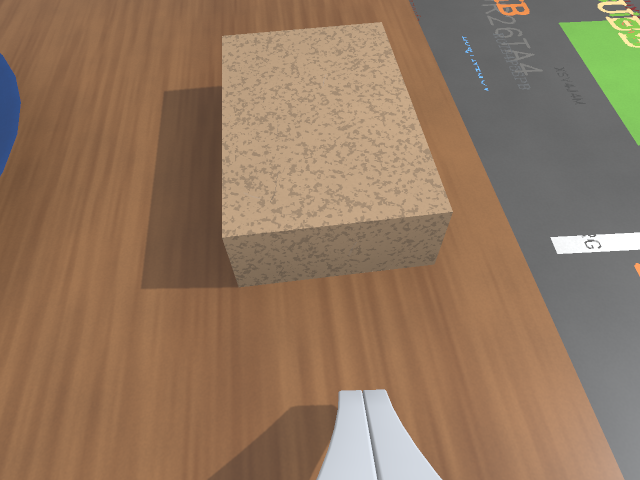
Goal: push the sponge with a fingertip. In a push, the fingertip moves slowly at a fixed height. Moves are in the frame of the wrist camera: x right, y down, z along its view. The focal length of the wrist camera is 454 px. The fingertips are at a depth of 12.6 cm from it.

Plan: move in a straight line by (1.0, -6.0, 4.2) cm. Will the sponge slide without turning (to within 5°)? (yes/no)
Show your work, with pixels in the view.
The push goes from (362, 395) to (379, 195).
In the view, it goes mostly up.
The center of mass is at (318, 139). Projected to the push's height, it's at (318, 147).
The push's line passes right of the center of mass.
Pushing up, right of the center of mass, turns it counterclockwise.
Answer: no
